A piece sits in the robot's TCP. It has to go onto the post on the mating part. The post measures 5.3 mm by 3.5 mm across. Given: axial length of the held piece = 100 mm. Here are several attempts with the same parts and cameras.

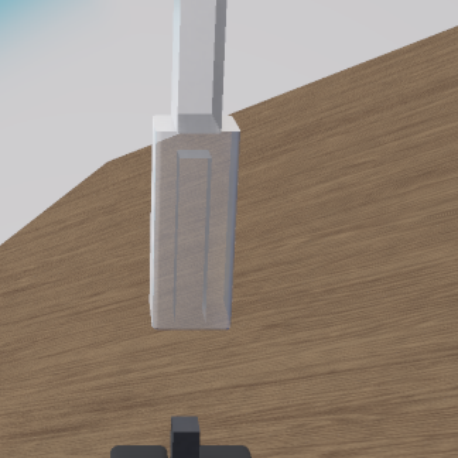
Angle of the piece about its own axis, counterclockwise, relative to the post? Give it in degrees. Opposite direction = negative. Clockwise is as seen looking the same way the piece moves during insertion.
0
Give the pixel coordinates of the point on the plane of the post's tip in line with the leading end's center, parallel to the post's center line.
(185, 423)

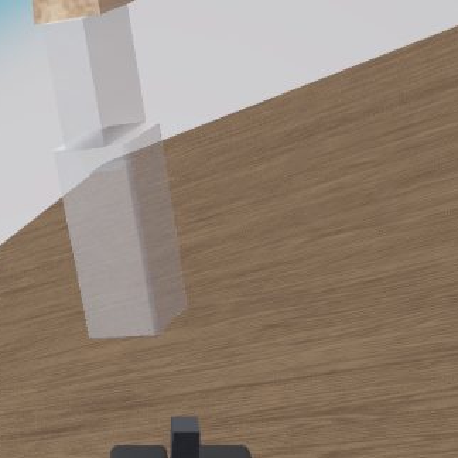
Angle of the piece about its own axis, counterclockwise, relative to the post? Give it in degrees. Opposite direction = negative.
-22
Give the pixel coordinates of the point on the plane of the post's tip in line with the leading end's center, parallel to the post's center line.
(138, 419)

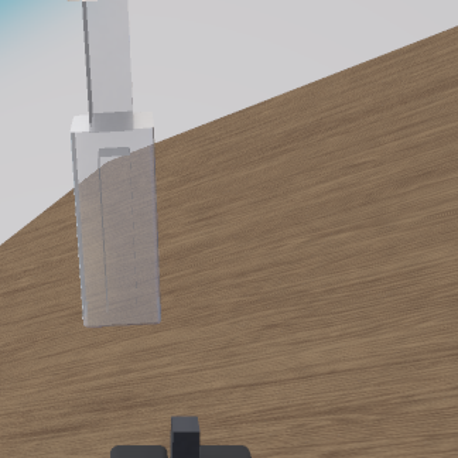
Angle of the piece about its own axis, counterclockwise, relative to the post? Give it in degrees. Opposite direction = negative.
-1
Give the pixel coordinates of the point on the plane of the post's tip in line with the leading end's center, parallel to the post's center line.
(121, 418)

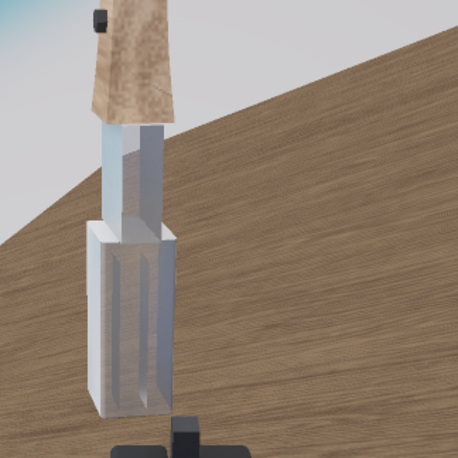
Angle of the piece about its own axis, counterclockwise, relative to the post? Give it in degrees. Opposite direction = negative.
+10
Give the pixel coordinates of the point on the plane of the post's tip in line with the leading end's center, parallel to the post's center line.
(128, 405)
